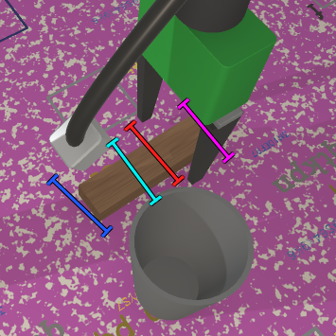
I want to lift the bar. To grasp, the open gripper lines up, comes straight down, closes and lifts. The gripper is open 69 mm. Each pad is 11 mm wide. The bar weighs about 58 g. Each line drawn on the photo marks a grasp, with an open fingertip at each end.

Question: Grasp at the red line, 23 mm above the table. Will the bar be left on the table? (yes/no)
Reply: yes
